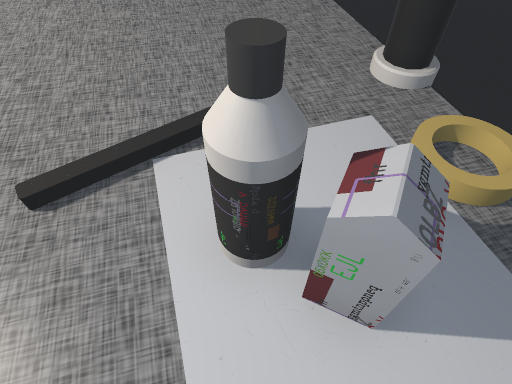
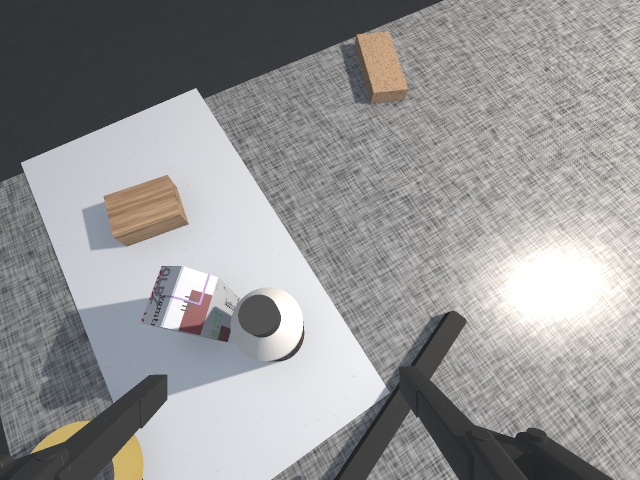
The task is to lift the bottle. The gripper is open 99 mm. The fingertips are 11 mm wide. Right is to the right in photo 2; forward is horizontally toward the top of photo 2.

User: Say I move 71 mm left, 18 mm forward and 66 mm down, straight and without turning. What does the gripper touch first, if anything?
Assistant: Nothing

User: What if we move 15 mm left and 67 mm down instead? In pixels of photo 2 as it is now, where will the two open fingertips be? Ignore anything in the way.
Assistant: (185, 379) and (347, 373)

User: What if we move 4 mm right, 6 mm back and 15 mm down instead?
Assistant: (188, 399) and (401, 391)

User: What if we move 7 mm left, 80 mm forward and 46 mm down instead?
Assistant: (205, 243) and (360, 241)

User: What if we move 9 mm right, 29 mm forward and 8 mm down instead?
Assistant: (203, 319) and (408, 313)

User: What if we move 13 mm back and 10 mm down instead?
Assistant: (171, 416) and (396, 407)

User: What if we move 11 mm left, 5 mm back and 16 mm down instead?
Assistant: (156, 396) and (368, 388)

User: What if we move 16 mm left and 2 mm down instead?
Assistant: (130, 386) and (361, 378)
